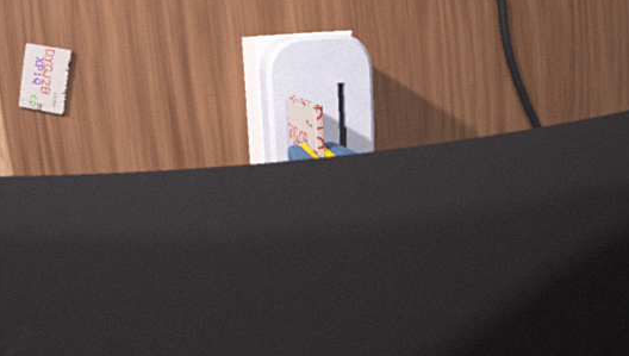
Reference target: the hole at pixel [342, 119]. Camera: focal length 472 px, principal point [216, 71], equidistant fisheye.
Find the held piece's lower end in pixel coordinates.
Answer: [291, 132]
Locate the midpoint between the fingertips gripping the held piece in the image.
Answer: [310, 151]
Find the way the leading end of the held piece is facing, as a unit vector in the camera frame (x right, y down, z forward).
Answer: [-0.07, -0.04, 1.00]
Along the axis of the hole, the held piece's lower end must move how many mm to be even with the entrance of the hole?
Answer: 2.1 mm
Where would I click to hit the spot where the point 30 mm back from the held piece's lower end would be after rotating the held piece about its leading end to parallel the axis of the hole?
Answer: [313, 155]
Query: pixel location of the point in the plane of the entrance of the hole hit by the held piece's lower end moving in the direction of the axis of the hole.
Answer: [290, 131]
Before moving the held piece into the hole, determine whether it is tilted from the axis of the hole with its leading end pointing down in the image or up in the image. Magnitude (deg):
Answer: down, 2 degrees
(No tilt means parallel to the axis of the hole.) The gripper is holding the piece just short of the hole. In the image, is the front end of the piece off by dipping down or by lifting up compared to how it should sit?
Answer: down
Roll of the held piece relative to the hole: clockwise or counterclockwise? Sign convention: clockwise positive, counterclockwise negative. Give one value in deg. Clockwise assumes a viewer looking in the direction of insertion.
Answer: 0
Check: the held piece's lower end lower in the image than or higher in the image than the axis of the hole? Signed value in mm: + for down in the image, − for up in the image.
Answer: 3.5
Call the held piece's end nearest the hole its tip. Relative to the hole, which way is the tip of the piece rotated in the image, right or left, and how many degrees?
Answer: Left, 3 degrees
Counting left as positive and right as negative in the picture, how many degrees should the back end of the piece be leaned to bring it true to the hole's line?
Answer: 3°
